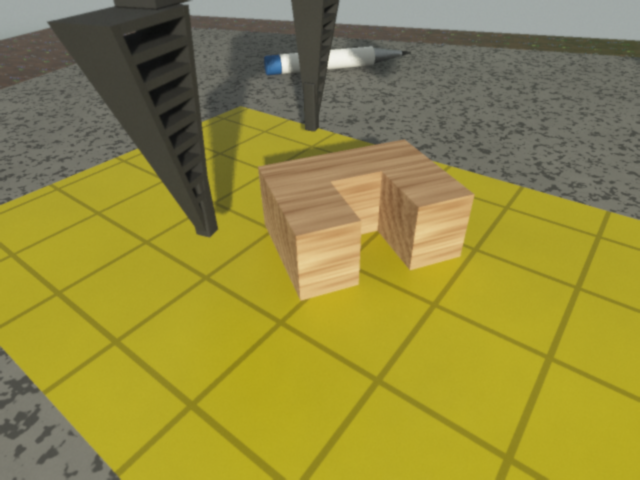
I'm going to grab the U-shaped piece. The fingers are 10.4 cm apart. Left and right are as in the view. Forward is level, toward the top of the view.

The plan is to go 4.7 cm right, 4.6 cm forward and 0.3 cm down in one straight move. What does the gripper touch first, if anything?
The U-shaped piece
